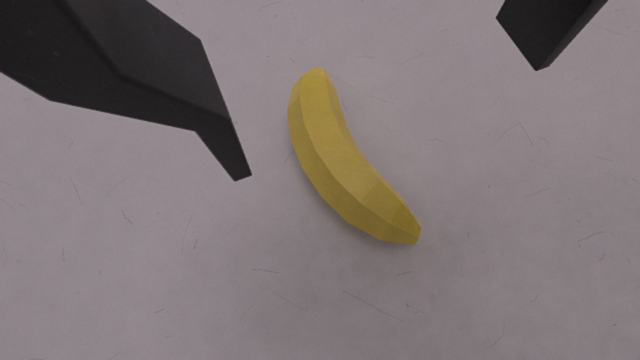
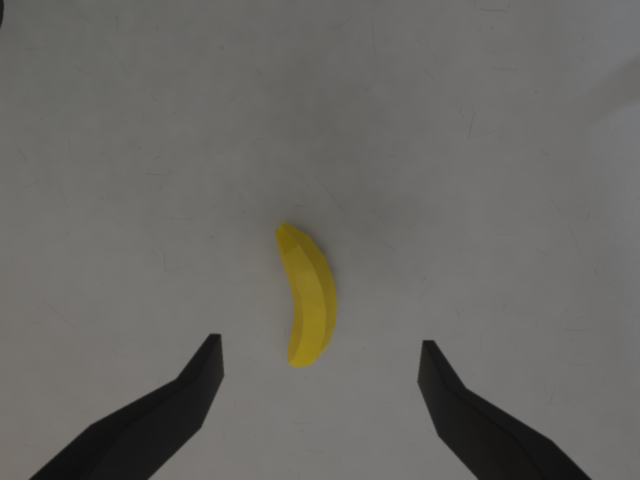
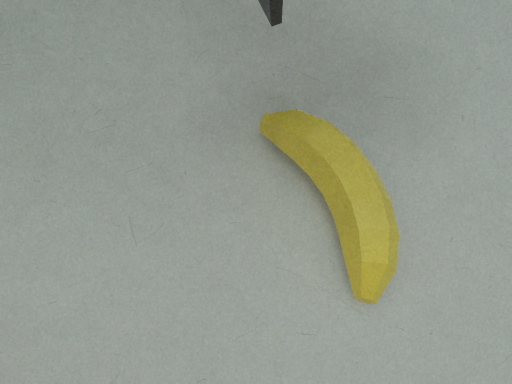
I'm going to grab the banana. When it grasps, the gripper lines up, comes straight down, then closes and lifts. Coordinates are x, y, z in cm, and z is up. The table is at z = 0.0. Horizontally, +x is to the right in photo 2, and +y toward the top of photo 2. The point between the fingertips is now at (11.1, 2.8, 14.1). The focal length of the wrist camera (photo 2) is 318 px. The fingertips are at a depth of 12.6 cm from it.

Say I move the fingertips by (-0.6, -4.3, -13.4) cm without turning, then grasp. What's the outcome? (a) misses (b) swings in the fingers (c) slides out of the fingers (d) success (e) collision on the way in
d

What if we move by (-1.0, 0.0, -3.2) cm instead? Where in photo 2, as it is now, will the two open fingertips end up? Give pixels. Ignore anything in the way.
(223, 314) and (382, 319)

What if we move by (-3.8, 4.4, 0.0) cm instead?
(106, 248) and (323, 254)
